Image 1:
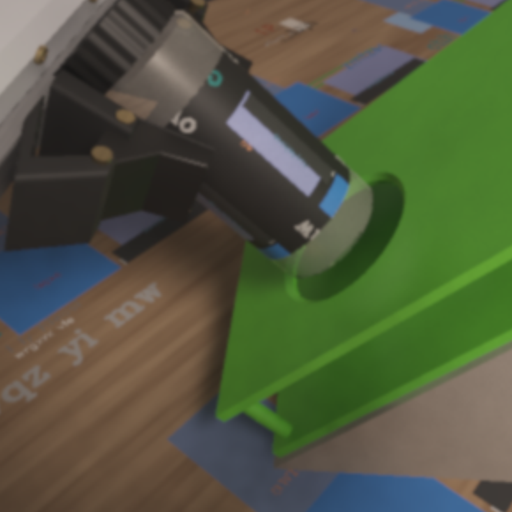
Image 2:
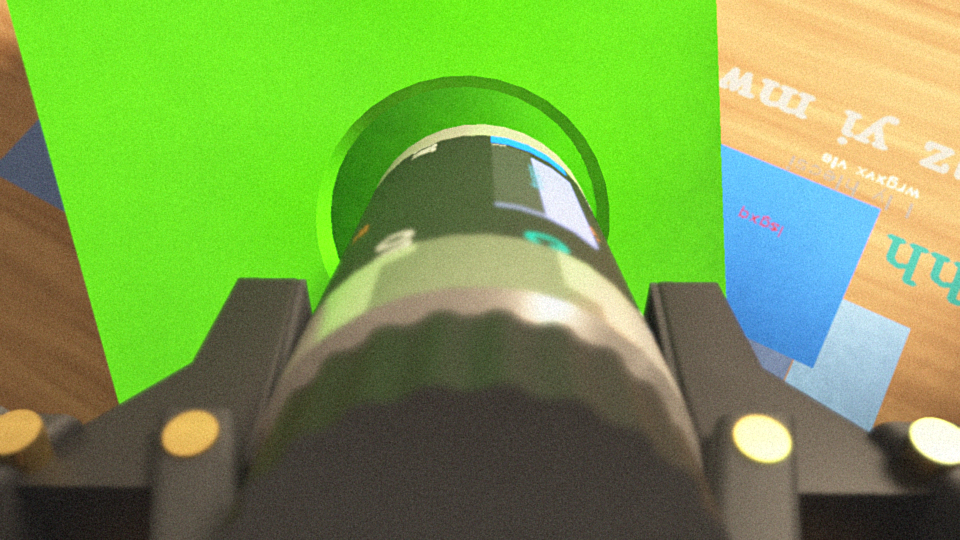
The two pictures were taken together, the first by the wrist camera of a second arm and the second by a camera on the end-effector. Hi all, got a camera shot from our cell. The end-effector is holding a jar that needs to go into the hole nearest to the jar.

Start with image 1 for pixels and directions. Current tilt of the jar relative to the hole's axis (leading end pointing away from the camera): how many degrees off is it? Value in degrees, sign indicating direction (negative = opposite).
-2.2

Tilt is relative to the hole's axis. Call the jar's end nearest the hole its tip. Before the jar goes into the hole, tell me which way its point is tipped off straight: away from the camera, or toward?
Toward

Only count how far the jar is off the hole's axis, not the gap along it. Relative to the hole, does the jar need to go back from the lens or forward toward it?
Back from the lens, 1.8 mm.

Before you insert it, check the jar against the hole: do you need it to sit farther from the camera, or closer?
Farther

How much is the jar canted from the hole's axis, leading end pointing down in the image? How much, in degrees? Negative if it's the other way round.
0.5
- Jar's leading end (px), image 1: (331, 232)
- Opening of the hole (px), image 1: (341, 235)
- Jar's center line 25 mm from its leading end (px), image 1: (274, 182)
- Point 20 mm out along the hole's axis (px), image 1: (297, 196)
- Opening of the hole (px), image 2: (463, 225)
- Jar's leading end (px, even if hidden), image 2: (478, 233)
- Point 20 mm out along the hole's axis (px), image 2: (466, 259)
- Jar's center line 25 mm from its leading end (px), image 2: (478, 283)
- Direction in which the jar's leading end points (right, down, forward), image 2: [0.00, -0.32, 0.95]
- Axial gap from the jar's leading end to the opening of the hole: 4.2 mm
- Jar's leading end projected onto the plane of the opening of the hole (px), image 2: (477, 226)
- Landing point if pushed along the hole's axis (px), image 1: (340, 240)
